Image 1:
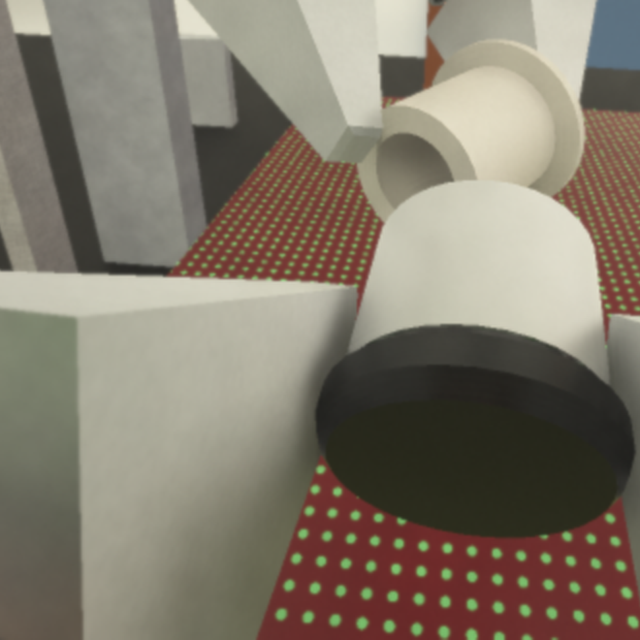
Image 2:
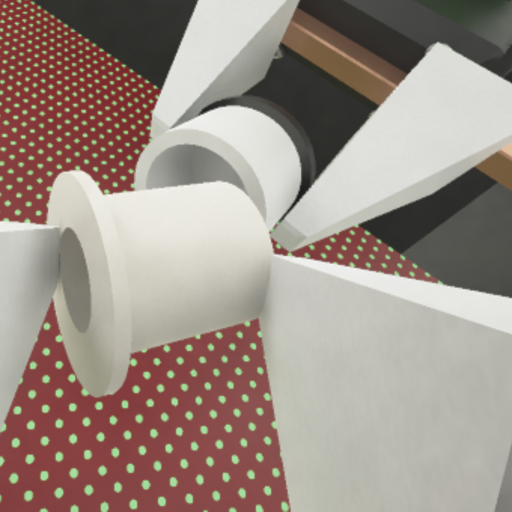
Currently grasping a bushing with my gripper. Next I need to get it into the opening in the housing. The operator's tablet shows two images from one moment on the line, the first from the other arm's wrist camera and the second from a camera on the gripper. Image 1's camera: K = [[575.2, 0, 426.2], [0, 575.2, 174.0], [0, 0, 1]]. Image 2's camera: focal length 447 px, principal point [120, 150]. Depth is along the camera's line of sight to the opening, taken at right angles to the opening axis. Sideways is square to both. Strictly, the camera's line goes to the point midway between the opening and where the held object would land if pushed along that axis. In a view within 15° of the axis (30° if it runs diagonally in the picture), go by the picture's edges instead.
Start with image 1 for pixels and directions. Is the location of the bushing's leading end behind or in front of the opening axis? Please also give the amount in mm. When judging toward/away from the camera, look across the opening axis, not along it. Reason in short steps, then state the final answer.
Image 1: leading end at [413, 180], opening at [484, 263]
Image 2: leading end at [226, 249], opening at [194, 199]
Let g be the gap along the axis, d the offset away from image 1's camera, and s the offset to the right in image 1
s ≈ -11.6 mm
In image 1 it looks 11.1 mm out along the axis: 0.74 g - 0.67 d - 0.07 s = 11.1
In image 2 it looks 0.8 mm out along the axis: 0.6 g + 0.75 d + 0.28 s = 0.8
Solving: g = 10.9 mm, d = -3.3 mm
=> 3.3 mm in front

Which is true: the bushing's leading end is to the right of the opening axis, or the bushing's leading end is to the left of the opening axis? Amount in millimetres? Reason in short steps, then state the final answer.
Leading end at [413, 180], opening at [484, 263]
Gap along the axis ≈ 11.0 mm
Pushed straight in, it lands at [401, 232]
Its miss has a component of 86.9 px to the left
Scale that way ≈ 7.47 px/mm
Offset = 86.9 / 7.47 = 11.6 mm
=> 11.6 mm left

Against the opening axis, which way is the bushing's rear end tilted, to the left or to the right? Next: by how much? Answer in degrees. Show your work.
Leading end at [413, 180]
20 mm back along its center line: [484, 136]
If it were straight, that would be at [431, 107]
The difference has a component of 56.6 px to the right
At about 5.78 px/mm, that's 56.6 / 5.78 = 9.8 mm
Its rear end leans asin(9.8 / 20) = 29° that way, so its leading end points to the left
=> 29° right

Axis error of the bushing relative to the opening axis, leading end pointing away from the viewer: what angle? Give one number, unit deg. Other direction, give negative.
-8
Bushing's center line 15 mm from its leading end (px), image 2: [145, 265]
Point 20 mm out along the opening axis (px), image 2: [136, 243]
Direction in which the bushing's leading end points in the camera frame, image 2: [0.92, -0.07, 0.39]
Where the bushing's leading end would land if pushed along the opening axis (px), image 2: [251, 223]

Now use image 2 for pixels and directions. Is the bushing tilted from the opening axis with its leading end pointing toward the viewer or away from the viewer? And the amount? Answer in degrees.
16° toward

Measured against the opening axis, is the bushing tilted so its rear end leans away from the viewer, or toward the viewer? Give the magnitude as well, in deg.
16° away
